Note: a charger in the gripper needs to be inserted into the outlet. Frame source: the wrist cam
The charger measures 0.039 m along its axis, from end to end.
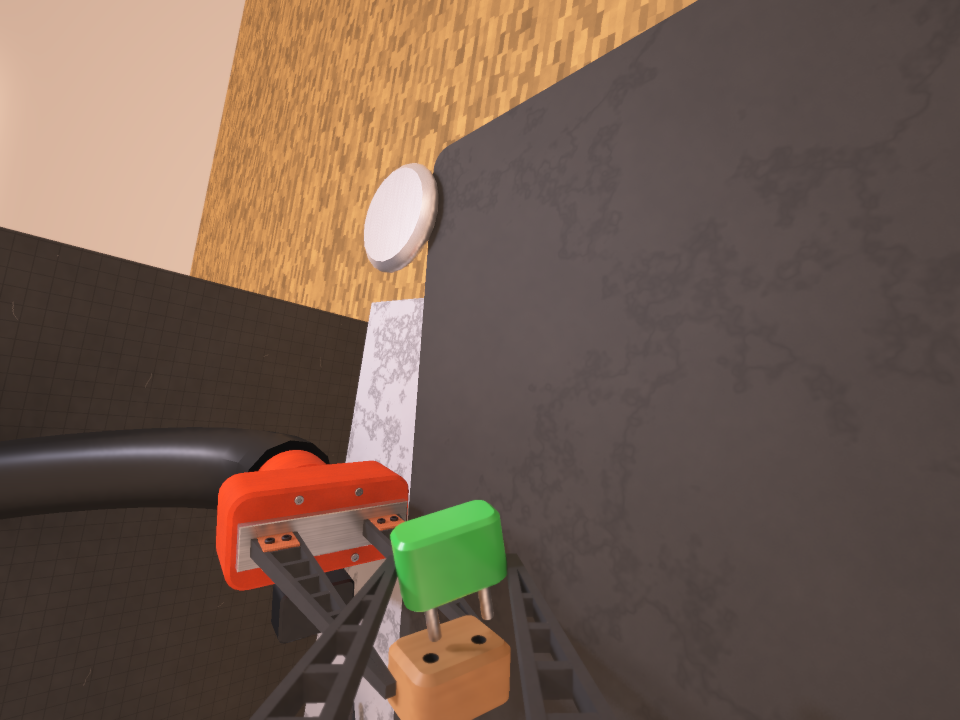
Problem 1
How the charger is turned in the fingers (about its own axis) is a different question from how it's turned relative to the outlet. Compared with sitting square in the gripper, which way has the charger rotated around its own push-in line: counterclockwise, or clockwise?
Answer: It has rotated counterclockwise, by 21 degrees.

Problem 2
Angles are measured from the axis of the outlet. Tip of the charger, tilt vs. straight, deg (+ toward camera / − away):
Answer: -10°

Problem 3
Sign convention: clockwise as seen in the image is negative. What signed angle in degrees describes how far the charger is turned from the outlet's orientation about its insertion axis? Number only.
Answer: -14

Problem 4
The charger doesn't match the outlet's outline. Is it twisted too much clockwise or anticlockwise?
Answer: clockwise

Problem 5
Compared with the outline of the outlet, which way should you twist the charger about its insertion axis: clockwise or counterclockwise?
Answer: Twist it counterclockwise.

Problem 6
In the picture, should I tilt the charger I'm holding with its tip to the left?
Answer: Yes

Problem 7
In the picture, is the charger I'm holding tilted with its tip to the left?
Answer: No

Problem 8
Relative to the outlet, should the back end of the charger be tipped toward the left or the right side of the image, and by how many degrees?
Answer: Toward the right side, 10 degrees

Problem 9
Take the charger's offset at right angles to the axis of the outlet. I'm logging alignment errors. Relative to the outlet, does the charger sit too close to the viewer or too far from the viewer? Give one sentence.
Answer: It sits too far from the viewer.

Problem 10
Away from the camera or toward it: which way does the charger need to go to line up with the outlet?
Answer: toward

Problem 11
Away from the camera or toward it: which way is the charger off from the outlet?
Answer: away

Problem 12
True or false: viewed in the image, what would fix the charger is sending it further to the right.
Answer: False
